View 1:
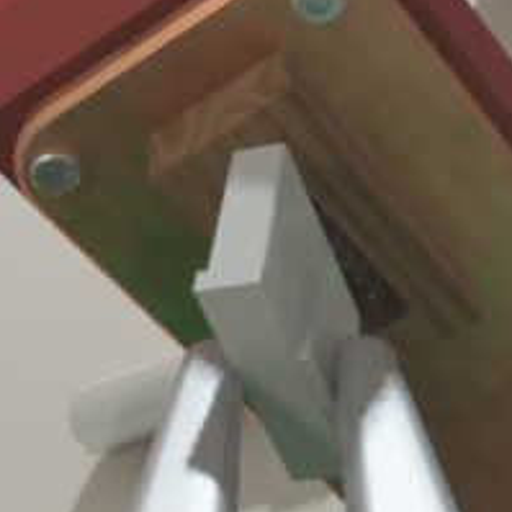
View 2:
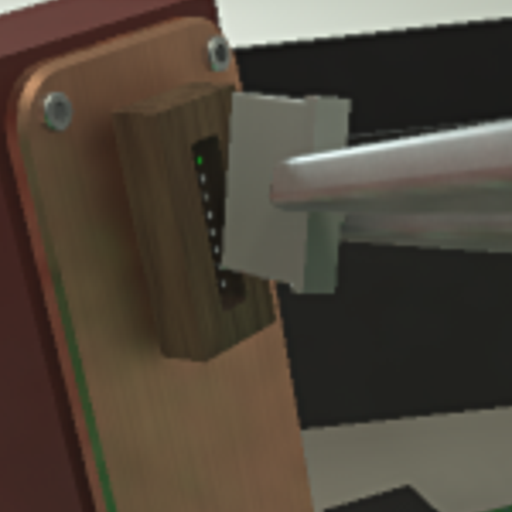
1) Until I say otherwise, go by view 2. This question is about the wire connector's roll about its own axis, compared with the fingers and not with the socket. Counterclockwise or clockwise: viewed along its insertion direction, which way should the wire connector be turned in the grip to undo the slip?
It should be turned clockwise in the grip.
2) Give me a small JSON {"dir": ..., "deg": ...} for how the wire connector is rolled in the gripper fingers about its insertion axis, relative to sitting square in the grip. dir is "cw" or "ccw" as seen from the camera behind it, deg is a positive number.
{"dir": "ccw", "deg": 18}
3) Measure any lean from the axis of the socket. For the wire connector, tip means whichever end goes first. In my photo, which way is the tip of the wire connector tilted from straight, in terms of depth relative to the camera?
Away from the camera
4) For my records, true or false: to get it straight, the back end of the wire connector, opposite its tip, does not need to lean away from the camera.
False
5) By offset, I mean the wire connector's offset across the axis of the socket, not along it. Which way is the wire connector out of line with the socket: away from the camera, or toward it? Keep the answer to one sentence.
It is out of line toward the camera.
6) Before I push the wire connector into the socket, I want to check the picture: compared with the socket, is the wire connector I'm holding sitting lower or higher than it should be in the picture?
higher
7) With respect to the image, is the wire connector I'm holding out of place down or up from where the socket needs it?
up
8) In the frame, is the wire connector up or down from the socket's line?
It's up from the line in the frame.
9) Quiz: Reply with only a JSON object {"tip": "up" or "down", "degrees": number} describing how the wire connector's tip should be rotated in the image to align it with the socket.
{"tip": "down", "degrees": 4}
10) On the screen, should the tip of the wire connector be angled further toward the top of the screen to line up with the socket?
No
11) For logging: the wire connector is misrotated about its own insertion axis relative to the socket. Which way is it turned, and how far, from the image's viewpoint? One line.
clockwise 17 degrees
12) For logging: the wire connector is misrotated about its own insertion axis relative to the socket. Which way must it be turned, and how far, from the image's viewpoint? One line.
counterclockwise 17 degrees
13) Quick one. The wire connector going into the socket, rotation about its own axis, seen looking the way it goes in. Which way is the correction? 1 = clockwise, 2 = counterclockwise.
2
